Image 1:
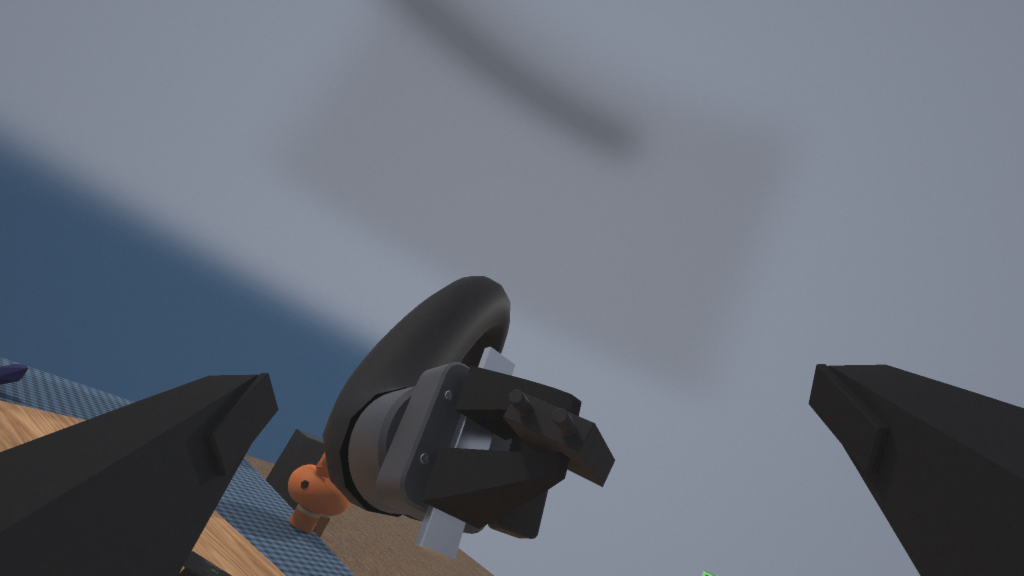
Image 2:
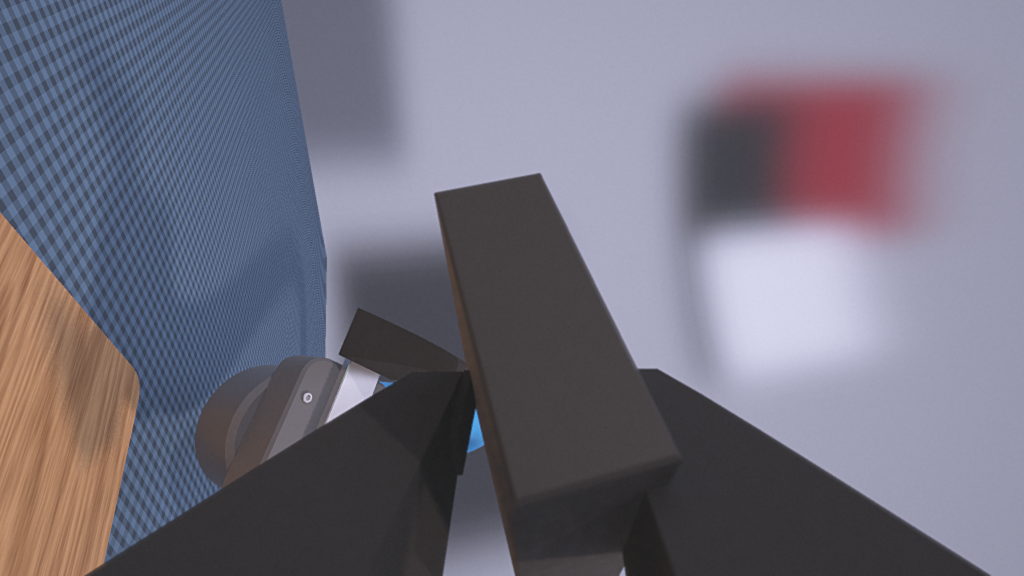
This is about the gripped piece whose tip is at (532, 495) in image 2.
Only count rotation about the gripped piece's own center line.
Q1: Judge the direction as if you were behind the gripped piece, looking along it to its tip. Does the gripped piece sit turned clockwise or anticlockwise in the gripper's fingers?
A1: Anticlockwise
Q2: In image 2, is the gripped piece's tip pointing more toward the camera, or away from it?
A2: Away
